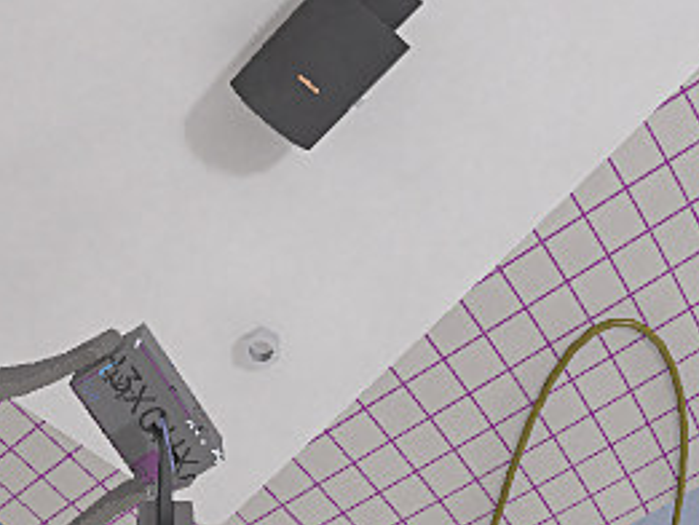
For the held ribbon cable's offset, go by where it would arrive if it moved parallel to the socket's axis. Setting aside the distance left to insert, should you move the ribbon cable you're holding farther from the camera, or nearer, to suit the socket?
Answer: Farther

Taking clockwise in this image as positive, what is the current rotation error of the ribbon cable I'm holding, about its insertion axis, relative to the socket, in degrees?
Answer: +22°

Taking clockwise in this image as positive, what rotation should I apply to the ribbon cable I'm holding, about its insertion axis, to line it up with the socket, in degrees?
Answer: -22°
